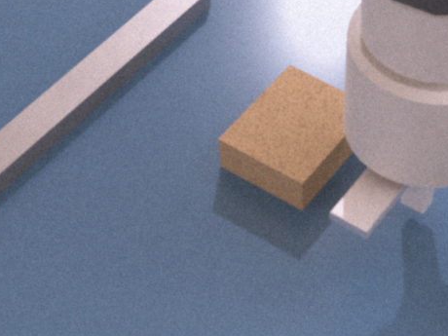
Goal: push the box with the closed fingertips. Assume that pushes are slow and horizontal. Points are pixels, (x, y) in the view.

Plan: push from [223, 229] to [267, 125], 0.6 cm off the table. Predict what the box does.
It slides, and turns clockwise by about 25° (seen from above).
